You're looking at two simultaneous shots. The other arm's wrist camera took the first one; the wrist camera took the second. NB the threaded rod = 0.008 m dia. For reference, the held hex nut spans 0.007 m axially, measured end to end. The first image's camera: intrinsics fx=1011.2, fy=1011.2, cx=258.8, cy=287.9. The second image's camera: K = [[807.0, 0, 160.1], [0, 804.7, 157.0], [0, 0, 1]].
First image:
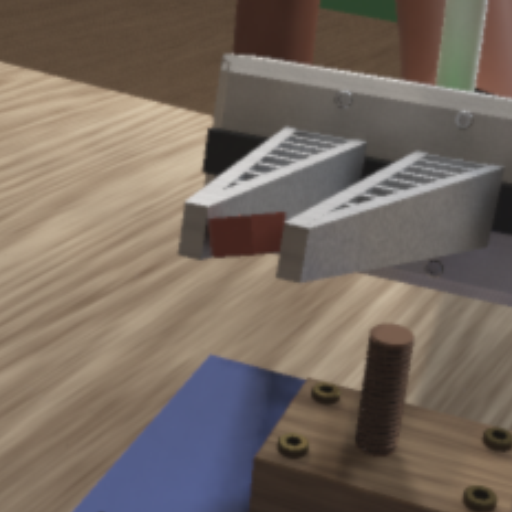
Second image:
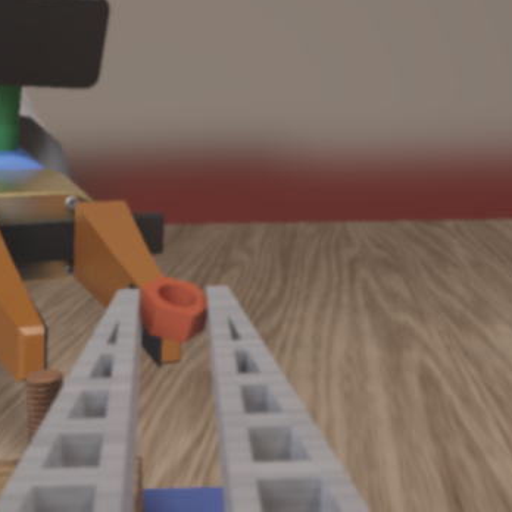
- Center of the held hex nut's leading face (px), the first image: (249, 254)
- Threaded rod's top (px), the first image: (392, 333)
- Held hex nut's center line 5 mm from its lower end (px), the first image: (246, 225)
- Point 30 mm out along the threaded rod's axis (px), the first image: (416, 169)
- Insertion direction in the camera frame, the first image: [-0.07, 0.89, 0.46]
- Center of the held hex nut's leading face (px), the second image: (169, 322)
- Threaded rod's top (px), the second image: (44, 374)
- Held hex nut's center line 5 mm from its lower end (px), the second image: (175, 302)
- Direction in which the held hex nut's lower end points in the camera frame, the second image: [-0.24, 0.90, 0.35]
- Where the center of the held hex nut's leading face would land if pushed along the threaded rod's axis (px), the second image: (171, 367)
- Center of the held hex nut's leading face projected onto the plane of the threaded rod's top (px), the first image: (245, 302)

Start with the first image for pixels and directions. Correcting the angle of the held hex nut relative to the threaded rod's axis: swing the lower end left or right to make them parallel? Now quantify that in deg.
Left, 11°

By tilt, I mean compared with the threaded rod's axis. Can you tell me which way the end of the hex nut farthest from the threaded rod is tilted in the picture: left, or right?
Left

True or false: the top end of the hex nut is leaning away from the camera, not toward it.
True

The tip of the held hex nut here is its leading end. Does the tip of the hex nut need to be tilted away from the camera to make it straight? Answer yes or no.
yes

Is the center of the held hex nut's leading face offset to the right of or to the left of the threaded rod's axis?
Left

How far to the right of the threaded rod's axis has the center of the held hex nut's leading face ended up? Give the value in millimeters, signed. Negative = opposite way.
-25.9

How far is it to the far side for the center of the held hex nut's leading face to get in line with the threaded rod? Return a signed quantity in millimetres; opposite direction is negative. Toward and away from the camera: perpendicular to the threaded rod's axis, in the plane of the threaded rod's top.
-5.4

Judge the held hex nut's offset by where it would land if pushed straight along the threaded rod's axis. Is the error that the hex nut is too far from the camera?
Yes
